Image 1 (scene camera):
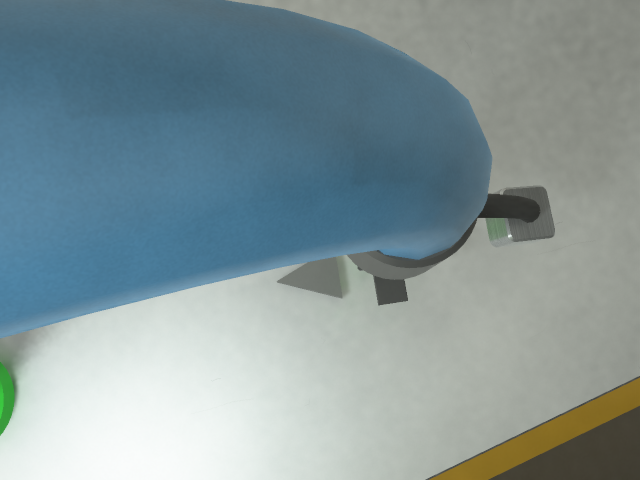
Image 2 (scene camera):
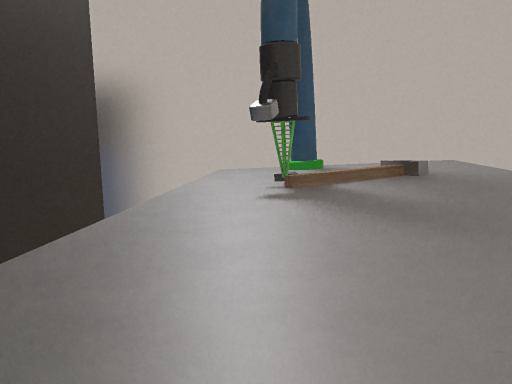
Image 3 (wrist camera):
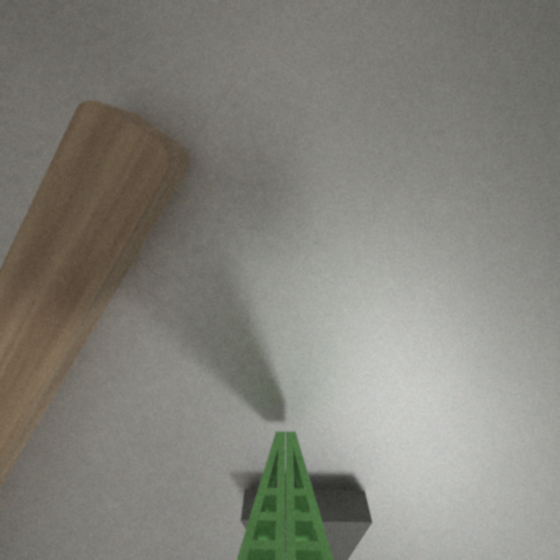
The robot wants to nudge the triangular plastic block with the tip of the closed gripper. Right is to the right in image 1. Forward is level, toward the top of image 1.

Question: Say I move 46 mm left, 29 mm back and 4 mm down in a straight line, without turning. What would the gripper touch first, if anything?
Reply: The triangular plastic block
